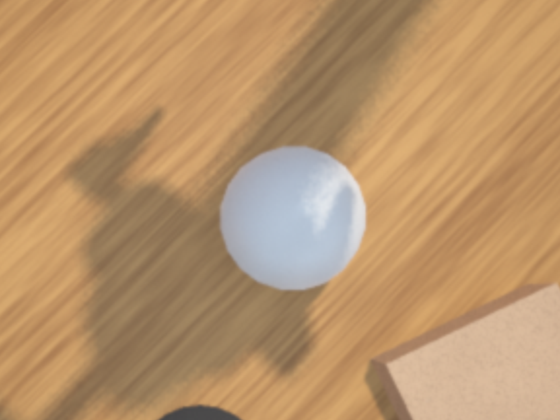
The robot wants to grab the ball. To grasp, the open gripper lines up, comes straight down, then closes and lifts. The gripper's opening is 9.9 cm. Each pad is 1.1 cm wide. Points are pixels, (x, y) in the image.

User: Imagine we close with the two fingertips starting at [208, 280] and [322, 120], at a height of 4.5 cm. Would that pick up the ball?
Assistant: Yes
